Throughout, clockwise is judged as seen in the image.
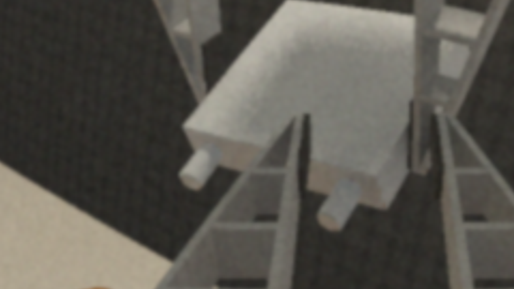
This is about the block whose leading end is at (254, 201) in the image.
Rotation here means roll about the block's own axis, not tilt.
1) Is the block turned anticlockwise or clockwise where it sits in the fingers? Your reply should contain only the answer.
Anticlockwise
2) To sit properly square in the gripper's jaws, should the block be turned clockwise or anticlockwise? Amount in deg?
Clockwise, 6°
